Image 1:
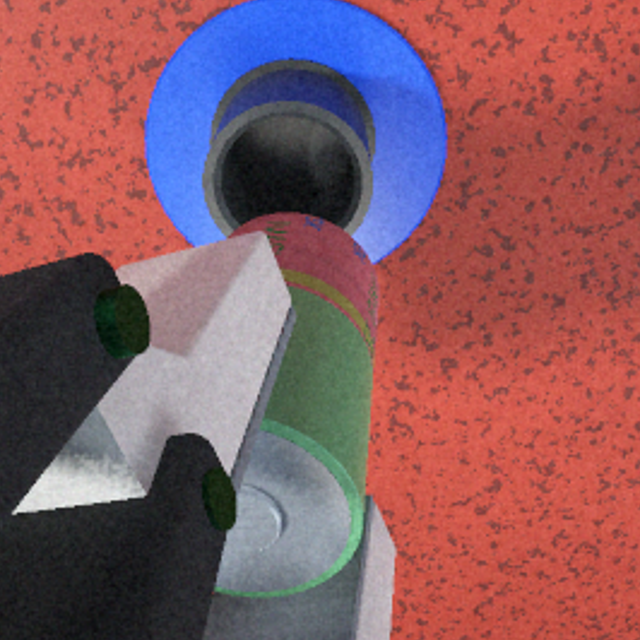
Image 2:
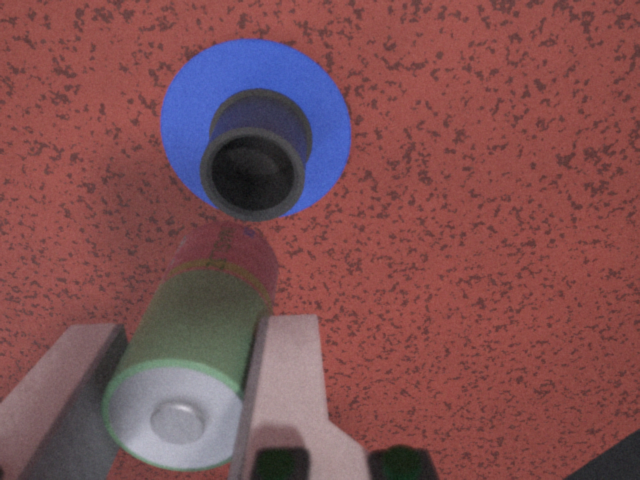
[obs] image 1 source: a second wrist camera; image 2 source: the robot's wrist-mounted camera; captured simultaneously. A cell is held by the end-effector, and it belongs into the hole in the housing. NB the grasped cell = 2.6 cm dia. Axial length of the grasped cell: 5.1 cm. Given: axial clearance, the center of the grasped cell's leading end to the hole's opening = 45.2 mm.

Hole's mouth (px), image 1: [287, 184]
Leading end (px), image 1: [293, 291]
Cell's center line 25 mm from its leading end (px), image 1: [270, 383]
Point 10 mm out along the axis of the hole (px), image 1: [285, 202]
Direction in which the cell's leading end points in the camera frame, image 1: [-0.05, -0.40, 0.91]
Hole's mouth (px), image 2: [252, 177]
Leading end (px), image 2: [227, 267]
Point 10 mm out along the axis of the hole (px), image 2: [248, 192]
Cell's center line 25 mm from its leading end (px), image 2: [207, 328]
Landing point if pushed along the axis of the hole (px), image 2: [247, 182]
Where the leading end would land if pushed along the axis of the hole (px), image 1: [299, 189]

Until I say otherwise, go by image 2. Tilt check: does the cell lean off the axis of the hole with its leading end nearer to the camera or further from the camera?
Further

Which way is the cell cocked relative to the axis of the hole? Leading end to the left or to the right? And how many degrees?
2 degrees right

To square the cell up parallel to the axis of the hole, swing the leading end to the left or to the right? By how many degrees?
2 degrees left

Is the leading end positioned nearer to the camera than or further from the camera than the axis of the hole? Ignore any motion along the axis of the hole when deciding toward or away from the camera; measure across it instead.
Further

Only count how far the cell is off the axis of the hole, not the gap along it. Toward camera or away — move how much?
2.4 mm toward the camera.

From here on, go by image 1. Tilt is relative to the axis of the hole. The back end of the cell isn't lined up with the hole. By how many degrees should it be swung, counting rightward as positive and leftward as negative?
+5°

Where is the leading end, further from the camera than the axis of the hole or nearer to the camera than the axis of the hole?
Further
